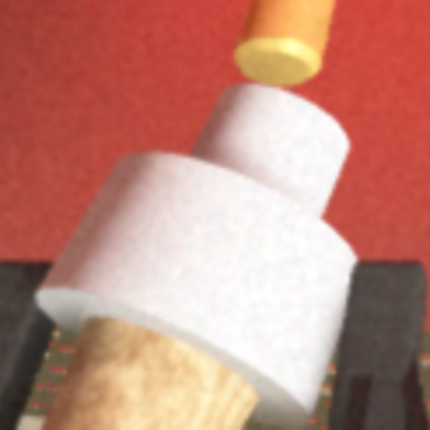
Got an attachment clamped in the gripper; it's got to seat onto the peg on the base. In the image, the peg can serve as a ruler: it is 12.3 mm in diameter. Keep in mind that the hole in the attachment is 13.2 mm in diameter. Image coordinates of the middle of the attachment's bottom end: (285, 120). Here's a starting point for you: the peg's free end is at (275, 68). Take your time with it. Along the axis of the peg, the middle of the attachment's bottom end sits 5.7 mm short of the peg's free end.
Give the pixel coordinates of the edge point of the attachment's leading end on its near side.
(291, 92)

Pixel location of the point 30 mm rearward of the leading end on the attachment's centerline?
(143, 418)

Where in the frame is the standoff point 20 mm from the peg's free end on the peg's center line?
(229, 241)

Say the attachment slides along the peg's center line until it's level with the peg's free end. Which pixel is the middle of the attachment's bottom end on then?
(295, 77)

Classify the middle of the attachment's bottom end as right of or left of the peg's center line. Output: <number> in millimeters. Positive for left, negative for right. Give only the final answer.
-3

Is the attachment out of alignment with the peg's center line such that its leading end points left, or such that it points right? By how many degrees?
Right, 14 degrees
